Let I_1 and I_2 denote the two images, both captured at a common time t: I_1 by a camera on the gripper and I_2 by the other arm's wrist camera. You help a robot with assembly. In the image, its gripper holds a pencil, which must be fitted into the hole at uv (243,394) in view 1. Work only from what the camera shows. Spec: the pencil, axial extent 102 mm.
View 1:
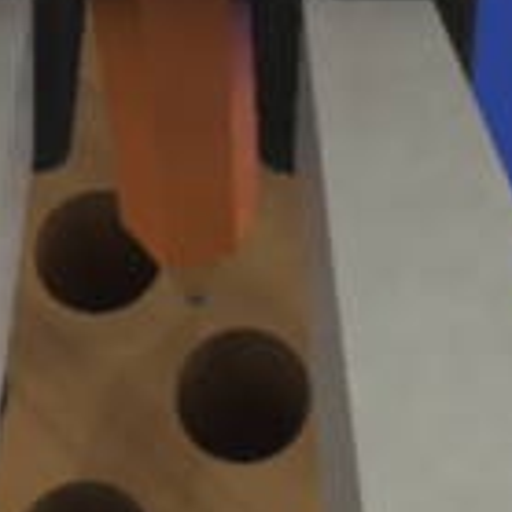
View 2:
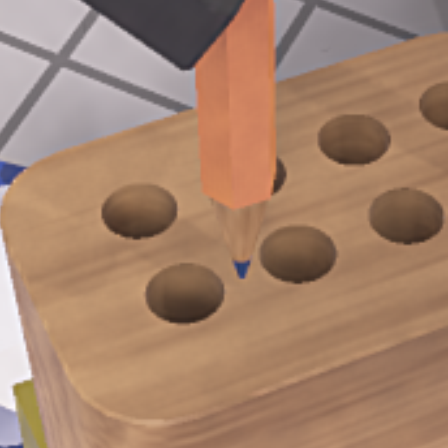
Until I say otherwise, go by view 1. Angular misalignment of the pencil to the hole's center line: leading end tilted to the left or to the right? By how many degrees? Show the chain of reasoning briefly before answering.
Leading end at [195, 300]
30 mm back along its center line: [178, 55]
If it were straight, that would be at [198, 53]
The difference has a component of 19.7 px to the left
At about 21.58 px/mm, that's 19.7 / 21.58 = 0.9 mm
Its tail end leans asin(0.9 / 30) = 2° that way, so its leading end points to the right
=> right, 2°
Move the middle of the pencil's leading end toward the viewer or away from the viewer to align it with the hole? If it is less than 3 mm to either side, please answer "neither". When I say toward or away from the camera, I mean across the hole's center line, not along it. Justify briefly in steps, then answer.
View 1: leading end at [195, 300], hole at [243, 394]
View 2: leading end at [242, 276], hole at [184, 293]
Let g be the gap along the axis, d the offset away from view 1's camera, and s the offset to the right in view 1
s ≈ -2.9 mm
In view 1 it looks 5.0 mm out along the axis: 0.33 g + 0.94 d + 0.04 s = 5.0
In view 2 it looks 1.1 mm out along the axis: 0.65 g - 0.36 d - 0.67 s = 1.1
Solving: g = 1.4 mm, d = 4.9 mm
=> toward
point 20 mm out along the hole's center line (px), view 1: [252, 255]
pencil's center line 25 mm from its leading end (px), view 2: [235, 82]
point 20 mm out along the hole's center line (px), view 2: [171, 148]
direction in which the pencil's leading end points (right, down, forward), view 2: [-0.01, 0.67, 0.74]
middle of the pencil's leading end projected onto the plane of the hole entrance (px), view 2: [242, 285]
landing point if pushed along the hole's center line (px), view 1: [195, 309]
